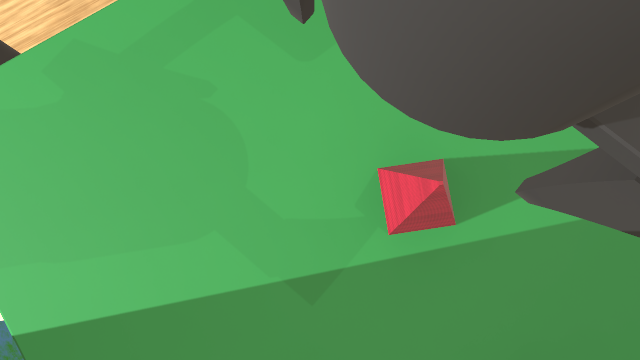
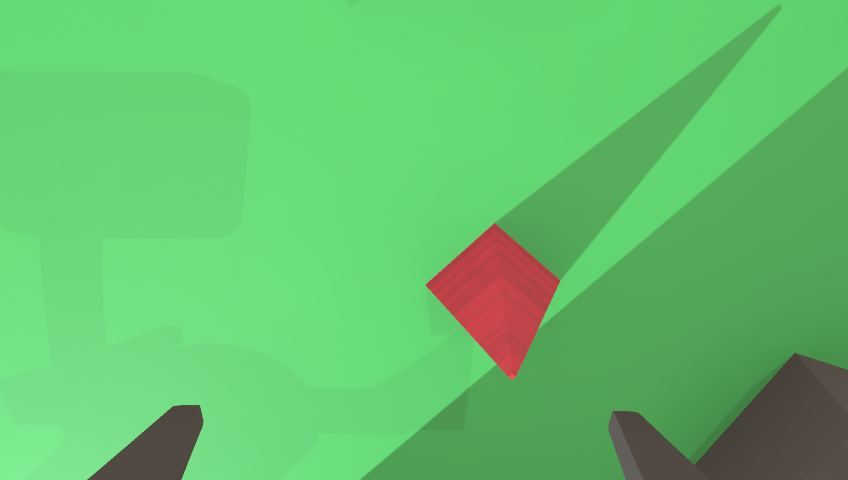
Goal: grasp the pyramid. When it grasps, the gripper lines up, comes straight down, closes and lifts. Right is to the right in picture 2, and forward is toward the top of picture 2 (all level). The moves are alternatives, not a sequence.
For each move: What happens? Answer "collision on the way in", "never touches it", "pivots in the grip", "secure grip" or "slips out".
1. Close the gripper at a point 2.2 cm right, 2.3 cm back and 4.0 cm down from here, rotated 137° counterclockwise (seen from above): never touches it
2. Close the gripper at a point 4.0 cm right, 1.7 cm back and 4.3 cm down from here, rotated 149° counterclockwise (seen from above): secure grip
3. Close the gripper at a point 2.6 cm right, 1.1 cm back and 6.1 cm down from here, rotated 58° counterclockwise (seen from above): secure grip
